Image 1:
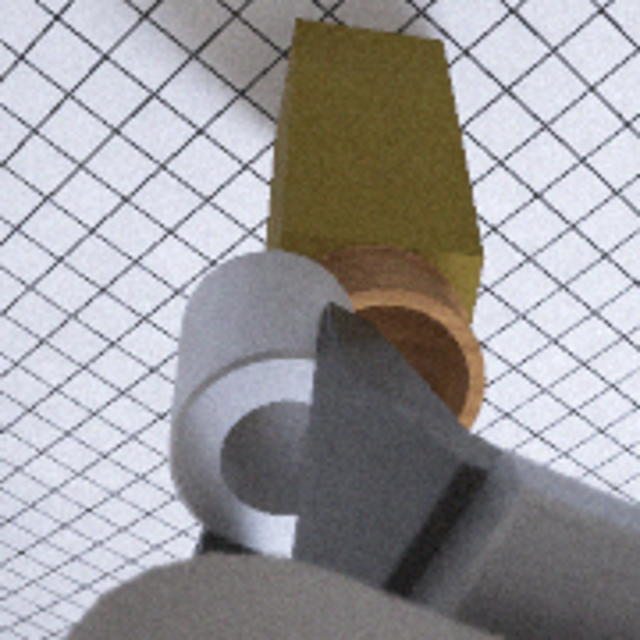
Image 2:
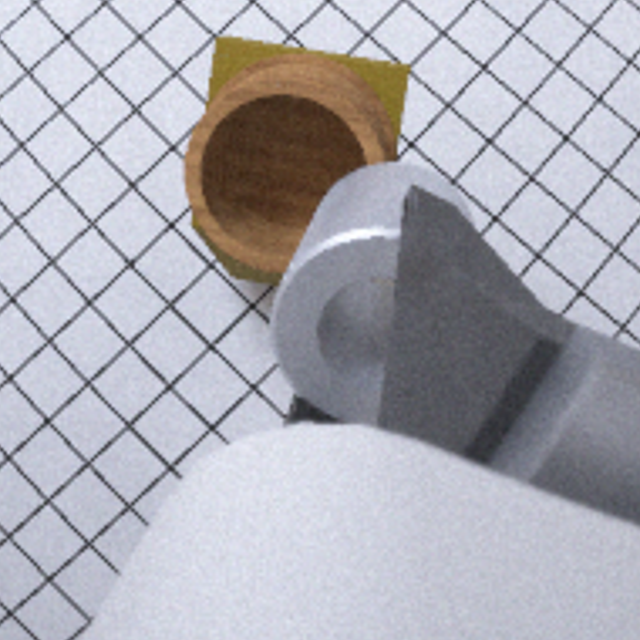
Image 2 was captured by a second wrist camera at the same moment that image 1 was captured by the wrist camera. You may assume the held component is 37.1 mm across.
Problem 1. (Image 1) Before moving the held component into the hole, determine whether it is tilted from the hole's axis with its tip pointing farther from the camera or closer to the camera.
closer

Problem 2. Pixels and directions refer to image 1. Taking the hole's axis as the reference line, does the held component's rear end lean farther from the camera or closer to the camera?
farther

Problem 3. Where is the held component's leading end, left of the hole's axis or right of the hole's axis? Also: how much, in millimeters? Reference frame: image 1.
left, 21.5 mm

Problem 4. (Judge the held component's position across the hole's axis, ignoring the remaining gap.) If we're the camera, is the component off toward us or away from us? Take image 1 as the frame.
toward us

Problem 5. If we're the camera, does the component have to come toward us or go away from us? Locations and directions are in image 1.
away from us
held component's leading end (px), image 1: (268, 334)
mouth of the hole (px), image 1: (382, 387)
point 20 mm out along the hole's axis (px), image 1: (394, 423)
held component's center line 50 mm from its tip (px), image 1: (282, 435)
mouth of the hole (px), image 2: (283, 177)
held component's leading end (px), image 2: (393, 242)
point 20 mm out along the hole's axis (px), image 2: (272, 199)
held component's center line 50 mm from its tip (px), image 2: (382, 317)
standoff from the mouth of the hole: 3.2 mm
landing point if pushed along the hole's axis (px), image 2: (393, 238)
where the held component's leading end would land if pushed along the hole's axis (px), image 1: (268, 329)
